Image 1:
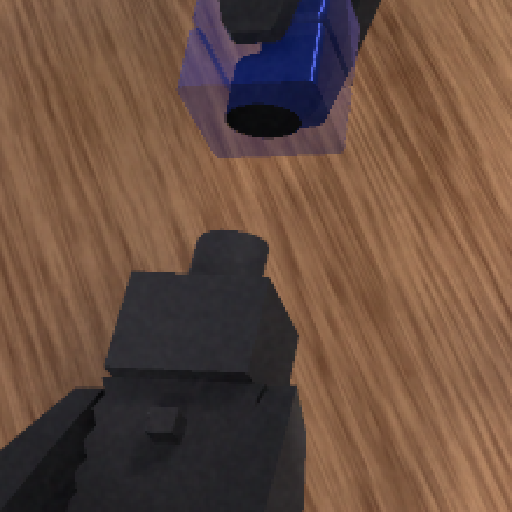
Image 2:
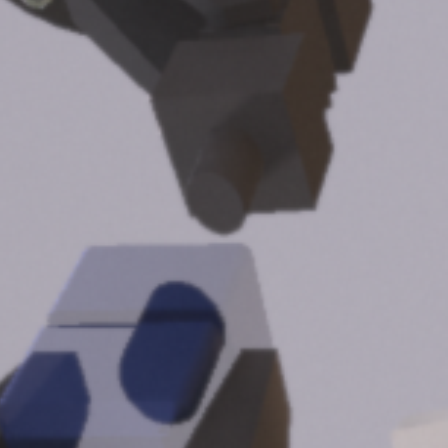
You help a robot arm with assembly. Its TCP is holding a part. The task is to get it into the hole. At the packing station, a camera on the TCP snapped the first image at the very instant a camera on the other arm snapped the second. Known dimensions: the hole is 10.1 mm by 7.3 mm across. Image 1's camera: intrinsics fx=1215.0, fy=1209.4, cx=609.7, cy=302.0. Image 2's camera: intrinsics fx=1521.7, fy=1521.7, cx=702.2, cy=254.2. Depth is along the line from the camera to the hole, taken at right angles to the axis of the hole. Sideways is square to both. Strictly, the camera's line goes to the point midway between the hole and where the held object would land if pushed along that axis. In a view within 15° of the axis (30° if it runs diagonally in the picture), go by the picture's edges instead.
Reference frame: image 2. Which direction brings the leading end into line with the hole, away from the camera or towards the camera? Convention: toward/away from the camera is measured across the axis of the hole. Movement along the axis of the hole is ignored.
Towards
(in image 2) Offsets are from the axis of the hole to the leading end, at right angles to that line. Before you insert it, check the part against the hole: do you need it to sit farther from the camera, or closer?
Closer
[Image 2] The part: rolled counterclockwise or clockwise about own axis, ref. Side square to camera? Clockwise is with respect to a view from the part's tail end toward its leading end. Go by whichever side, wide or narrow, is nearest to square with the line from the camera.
Clockwise
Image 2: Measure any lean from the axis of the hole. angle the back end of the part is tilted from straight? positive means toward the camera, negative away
+3°
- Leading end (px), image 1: (233, 242)
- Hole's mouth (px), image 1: (263, 121)
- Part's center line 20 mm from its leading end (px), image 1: (198, 389)
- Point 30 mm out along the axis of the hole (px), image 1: (228, 317)
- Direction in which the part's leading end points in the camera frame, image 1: [0.05, -0.87, 0.49]
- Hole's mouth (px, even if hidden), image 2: (186, 323)
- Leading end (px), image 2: (215, 204)
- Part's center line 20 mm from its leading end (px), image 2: (256, 102)
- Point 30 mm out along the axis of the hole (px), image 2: (258, 157)
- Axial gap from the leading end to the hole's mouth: 20.8 mm
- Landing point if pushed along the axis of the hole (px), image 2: (160, 324)
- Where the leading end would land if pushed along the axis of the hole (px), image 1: (257, 109)
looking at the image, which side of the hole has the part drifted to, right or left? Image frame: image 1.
left
